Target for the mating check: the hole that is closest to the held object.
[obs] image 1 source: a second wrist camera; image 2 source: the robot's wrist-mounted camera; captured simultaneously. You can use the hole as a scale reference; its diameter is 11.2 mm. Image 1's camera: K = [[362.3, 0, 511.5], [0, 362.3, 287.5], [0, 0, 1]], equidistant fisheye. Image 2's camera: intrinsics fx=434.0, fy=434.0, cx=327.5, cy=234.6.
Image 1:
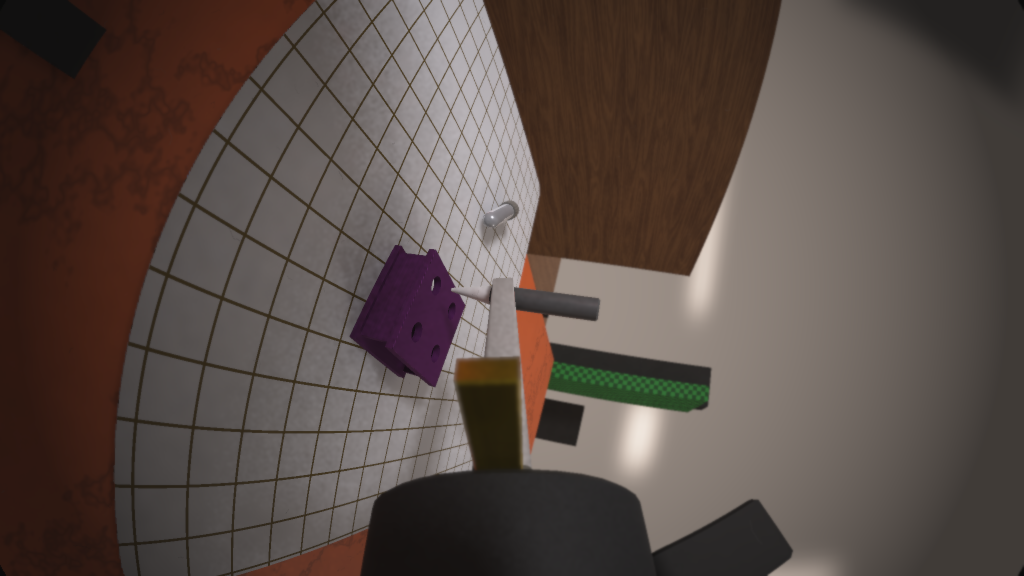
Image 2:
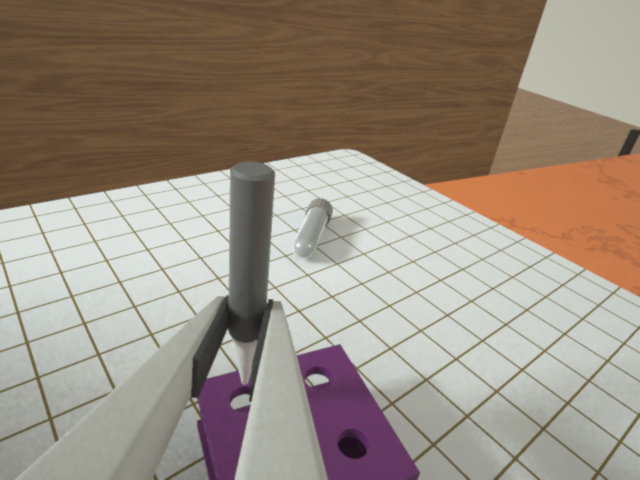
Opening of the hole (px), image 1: (436, 285)
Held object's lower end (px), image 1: (451, 289)
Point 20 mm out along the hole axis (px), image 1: (468, 291)
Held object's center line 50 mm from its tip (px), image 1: (540, 302)
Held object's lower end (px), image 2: (244, 382)
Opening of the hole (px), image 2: (244, 398)
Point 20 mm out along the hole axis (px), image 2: (246, 360)
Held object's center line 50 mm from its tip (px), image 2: (249, 264)
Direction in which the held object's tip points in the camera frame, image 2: [-0.12, 0.87, 0.49]
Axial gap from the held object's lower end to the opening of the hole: 10.5 mm
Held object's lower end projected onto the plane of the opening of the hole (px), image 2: (244, 401)
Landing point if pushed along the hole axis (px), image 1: (435, 287)
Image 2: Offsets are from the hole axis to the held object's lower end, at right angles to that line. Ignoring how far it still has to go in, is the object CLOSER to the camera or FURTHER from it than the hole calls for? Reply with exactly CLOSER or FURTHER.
CLOSER
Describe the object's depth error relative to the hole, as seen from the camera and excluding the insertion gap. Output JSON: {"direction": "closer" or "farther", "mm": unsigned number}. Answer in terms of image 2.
{"direction": "closer", "mm": 1.2}
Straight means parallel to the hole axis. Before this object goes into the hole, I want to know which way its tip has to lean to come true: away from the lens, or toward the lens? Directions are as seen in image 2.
Away from the lens
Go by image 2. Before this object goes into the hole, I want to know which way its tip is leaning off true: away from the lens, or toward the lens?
Toward the lens
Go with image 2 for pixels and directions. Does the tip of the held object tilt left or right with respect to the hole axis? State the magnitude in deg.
0 degrees
